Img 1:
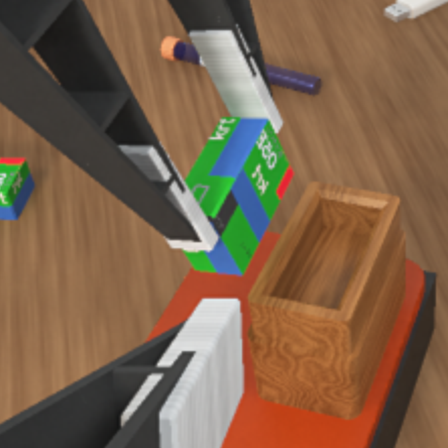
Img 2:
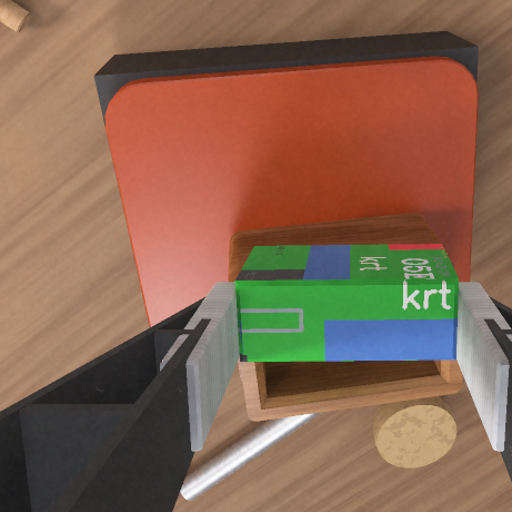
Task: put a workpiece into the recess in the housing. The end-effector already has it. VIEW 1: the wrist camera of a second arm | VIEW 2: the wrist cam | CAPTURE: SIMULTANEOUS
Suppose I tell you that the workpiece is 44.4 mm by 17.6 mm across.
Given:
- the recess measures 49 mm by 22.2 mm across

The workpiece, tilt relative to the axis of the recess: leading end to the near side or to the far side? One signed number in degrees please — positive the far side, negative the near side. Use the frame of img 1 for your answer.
2.9
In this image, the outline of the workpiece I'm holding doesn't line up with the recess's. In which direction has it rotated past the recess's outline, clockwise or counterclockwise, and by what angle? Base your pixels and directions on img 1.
Clockwise, 2.6°.
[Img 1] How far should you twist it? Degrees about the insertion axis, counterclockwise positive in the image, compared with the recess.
+2.6
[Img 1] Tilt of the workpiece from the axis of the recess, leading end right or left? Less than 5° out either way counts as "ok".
right
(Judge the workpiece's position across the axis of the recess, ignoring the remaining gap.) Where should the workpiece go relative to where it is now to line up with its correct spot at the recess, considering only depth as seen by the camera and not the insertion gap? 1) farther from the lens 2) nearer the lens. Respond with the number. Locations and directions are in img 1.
2
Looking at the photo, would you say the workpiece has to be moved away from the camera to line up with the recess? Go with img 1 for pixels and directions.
No
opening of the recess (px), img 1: (328, 245)
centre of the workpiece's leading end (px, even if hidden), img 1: (247, 222)
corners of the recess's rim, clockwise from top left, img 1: (320, 193), (381, 204), (336, 305), (269, 291)
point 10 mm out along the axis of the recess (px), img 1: (326, 223)
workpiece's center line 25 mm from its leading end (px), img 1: (218, 169)
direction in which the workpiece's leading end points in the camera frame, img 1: [0.24, 0.65, 0.72]
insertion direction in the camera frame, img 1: [0.01, 0.73, 0.68]
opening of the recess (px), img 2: (354, 358)
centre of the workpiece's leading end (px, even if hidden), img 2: (348, 279)
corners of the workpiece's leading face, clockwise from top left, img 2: (258, 248), (437, 246), (435, 308), (262, 310)
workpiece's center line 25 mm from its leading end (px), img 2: (347, 318)
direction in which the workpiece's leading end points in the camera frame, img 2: [0.01, -0.26, 0.97]
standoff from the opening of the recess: 5.0 mm
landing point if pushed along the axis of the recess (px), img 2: (345, 269)
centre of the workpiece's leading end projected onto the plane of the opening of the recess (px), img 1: (248, 233)
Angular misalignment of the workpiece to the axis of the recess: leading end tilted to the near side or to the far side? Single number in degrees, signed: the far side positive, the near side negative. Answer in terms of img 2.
13.0
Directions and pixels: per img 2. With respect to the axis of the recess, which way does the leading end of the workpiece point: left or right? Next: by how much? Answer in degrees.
right, 6.2°
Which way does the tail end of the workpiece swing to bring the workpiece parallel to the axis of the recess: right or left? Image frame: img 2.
right
